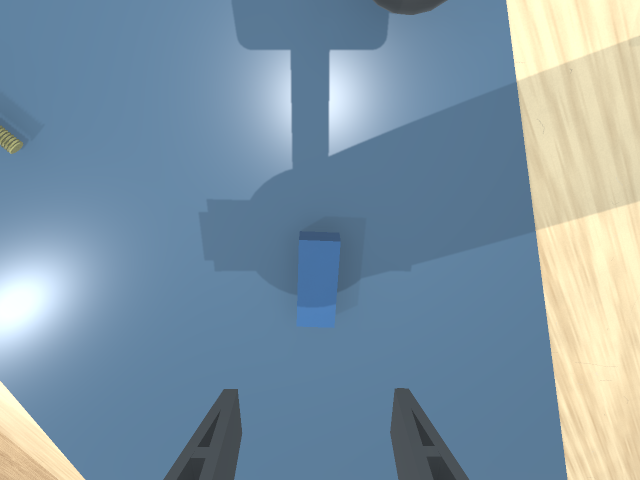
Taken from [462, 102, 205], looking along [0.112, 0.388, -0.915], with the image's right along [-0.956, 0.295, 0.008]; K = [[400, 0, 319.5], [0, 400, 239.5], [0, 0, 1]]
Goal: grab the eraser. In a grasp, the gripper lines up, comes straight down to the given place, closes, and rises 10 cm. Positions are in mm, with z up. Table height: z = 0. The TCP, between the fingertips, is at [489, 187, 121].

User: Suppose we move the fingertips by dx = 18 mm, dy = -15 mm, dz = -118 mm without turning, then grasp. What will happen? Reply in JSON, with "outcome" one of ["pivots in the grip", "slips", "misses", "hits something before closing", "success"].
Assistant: {"outcome": "hits something before closing"}

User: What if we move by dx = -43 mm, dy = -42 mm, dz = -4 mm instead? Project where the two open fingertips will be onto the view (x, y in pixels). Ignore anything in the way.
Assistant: [344, 234] and [522, 234]

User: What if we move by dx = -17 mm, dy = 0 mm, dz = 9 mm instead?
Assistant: [296, 424] and [463, 423]
